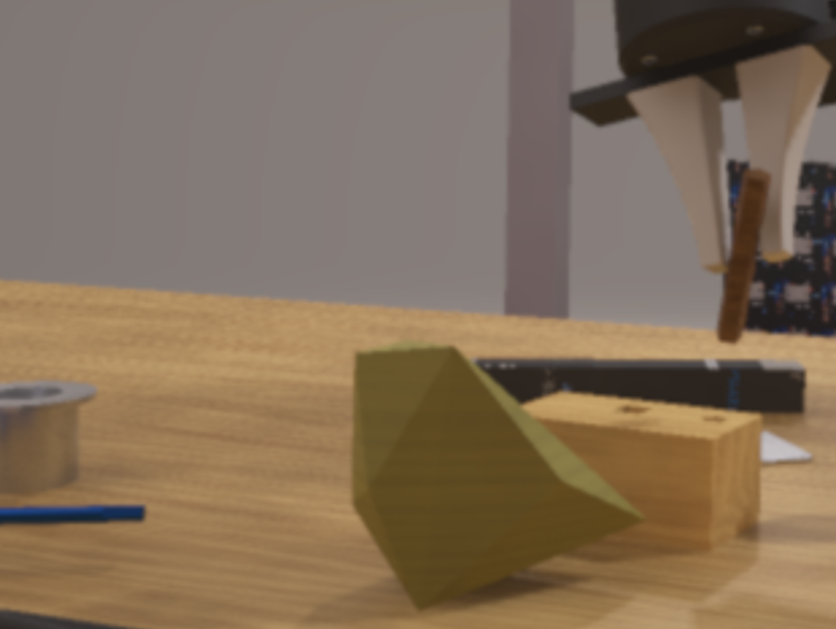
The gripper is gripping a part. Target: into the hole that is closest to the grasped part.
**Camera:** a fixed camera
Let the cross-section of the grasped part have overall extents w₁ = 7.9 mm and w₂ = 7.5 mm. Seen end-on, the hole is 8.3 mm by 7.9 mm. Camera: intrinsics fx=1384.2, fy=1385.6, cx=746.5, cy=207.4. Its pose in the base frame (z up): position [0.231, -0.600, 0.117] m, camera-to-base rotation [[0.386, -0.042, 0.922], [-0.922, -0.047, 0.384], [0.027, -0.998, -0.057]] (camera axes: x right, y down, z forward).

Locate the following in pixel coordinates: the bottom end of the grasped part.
[728, 337]
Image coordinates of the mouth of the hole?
[714, 419]
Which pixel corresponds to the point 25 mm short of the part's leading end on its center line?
[741, 264]
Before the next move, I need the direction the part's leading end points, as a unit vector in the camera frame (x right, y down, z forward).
[-0.16, 0.89, 0.44]
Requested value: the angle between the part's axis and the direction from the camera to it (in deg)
59
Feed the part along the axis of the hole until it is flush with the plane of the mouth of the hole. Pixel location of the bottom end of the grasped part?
[726, 417]
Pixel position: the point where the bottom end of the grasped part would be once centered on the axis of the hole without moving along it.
[716, 339]
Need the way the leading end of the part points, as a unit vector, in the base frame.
[0.30, 0.27, -0.91]
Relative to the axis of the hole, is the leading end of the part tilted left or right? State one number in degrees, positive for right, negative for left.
-7
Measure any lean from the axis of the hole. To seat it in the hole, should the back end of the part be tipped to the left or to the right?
left
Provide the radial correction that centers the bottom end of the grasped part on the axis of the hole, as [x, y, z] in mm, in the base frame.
[-4.4, 1.7, 0.0]
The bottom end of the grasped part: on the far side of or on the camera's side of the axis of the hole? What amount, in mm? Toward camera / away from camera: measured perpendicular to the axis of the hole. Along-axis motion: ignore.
Unclear from this view: probably between 2.0 mm to the camera's side and 14.0 mm to the far side. A closer look or another angle would help.
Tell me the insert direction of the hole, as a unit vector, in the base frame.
[0.00, 0.00, -1.00]
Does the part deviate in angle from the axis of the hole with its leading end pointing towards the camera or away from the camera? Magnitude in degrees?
23 degrees away
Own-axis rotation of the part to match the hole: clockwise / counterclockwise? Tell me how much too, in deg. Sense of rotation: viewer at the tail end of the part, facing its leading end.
Can't tell exactly from this view: somewhere between 37 degrees clockwise and 10 degrees counterclockwise. I'd look again from closer, or from another side.
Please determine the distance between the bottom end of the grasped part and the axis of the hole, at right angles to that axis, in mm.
4.7
